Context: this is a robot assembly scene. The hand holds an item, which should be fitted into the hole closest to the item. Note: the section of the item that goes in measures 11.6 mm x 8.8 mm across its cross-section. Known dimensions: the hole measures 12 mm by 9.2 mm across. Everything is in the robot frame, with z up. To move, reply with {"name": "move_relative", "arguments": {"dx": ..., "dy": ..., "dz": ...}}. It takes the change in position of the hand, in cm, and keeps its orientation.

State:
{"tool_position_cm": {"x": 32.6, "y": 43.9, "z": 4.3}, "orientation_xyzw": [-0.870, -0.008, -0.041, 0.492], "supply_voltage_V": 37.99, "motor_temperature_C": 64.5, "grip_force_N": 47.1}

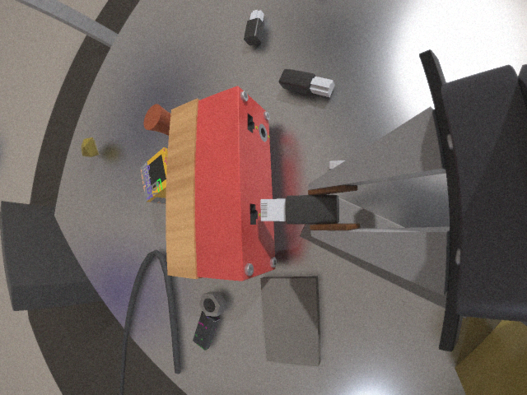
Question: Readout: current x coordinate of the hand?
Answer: 32.6 cm
